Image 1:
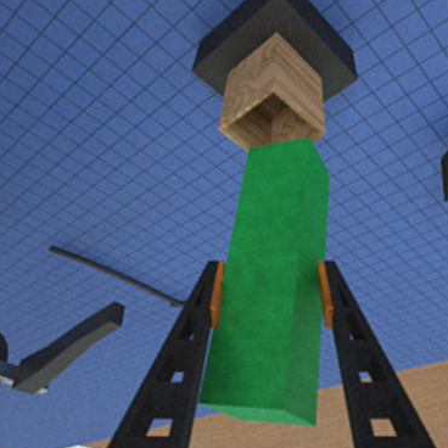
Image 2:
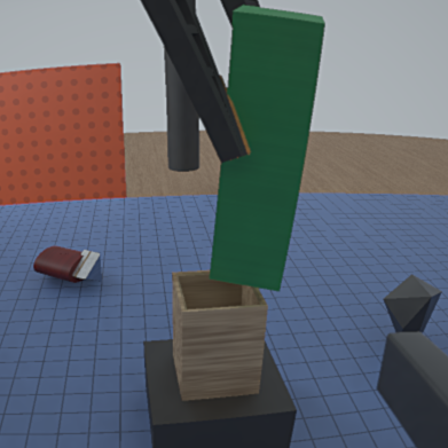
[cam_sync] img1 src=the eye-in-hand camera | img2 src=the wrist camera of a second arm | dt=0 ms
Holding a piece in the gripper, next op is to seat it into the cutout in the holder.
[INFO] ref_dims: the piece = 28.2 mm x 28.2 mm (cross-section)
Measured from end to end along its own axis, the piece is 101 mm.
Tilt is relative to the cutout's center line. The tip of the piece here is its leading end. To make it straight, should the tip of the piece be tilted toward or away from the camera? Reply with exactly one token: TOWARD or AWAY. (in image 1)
AWAY

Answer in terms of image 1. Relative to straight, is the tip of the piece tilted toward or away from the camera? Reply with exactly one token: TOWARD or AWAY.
TOWARD

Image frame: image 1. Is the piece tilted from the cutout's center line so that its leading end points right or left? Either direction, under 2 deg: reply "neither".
Right

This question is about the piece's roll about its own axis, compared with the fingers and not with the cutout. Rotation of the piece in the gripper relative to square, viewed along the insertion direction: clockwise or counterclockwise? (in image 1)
Counterclockwise

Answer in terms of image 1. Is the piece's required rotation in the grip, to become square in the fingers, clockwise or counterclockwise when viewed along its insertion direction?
Clockwise

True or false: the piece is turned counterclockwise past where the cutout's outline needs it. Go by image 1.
False

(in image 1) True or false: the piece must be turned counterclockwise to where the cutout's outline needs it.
True

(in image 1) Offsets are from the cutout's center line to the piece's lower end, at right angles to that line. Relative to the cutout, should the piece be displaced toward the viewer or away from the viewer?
Toward the viewer

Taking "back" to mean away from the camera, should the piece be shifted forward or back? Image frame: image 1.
forward

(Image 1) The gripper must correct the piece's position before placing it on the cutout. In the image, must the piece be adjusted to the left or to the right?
To the left

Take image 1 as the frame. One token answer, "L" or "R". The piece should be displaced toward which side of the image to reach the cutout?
L
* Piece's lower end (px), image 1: (290, 162)
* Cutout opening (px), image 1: (271, 131)
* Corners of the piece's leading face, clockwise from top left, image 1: (248, 147), (309, 136), (329, 175), (273, 183)
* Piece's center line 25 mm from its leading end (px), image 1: (284, 209)
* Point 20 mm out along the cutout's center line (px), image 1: (270, 163)
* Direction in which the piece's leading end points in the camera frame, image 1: [0.12, -0.80, 0.58]
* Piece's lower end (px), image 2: (248, 265)
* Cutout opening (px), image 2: (217, 287)
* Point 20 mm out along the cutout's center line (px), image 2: (218, 243)
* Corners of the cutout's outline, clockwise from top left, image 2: (178, 274), (243, 270), (260, 303), (187, 308)
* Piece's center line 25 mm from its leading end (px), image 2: (256, 212)
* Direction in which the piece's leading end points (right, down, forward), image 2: [-0.03, 0.80, 0.60]
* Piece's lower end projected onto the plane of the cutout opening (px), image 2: (247, 286)
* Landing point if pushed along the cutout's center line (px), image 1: (290, 147)
